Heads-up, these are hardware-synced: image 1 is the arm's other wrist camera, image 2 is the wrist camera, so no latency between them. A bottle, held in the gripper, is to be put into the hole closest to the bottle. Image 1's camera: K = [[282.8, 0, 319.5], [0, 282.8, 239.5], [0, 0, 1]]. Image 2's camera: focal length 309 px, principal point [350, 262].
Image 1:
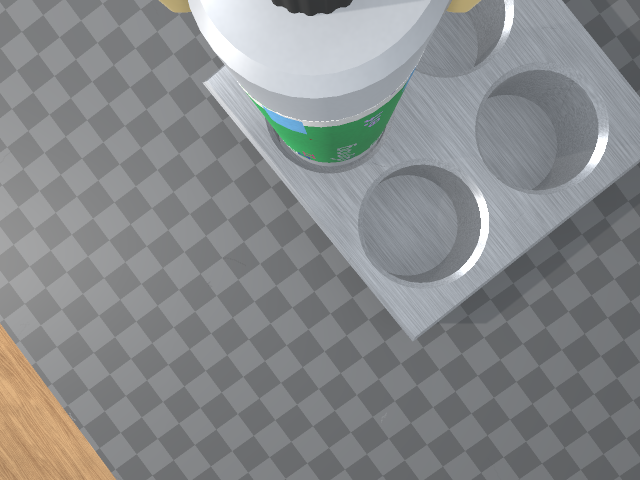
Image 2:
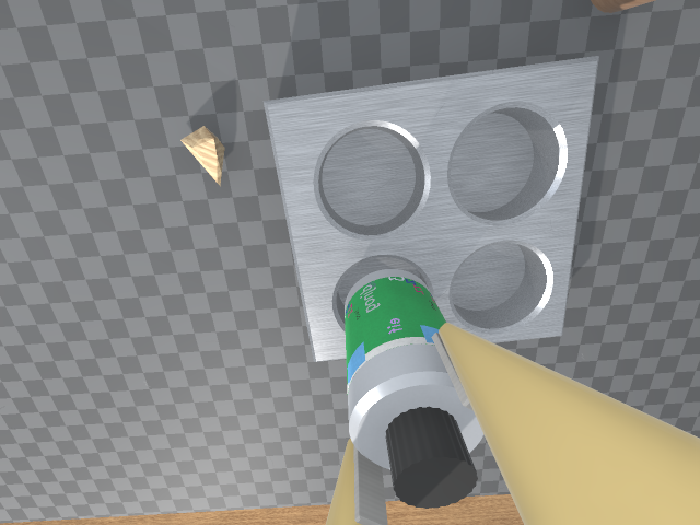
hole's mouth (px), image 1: [329, 107]
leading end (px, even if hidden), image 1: [331, 110]
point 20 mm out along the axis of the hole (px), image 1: [330, 73]
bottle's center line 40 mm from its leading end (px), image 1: [323, 30]
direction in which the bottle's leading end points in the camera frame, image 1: [0.07, -0.09, 0.99]
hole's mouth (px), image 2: [383, 302]
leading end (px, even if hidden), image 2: [387, 305]
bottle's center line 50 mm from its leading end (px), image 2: [414, 406]
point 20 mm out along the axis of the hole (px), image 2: [389, 328]
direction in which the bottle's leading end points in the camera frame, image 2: [-0.04, -0.42, 0.91]
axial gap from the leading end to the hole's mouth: 2 mm
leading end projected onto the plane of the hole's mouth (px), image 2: [387, 303]
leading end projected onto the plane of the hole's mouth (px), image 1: [331, 112]
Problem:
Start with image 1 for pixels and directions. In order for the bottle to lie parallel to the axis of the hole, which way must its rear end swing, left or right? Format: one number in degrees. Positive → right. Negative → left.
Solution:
3
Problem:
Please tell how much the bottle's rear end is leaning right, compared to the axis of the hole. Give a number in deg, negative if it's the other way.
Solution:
-3
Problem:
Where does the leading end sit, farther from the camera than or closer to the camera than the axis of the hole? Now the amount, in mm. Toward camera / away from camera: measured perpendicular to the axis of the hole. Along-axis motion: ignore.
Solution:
closer, 2 mm
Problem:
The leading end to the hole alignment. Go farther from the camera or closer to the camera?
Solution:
farther
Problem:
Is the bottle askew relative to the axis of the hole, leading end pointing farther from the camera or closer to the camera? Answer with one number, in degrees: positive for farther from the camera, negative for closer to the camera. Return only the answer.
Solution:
4
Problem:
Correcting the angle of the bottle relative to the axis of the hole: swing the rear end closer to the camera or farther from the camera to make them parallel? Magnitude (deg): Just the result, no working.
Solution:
farther, 4°
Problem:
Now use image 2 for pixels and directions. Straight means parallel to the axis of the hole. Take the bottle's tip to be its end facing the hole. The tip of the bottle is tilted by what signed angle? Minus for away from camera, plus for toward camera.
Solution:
+5°
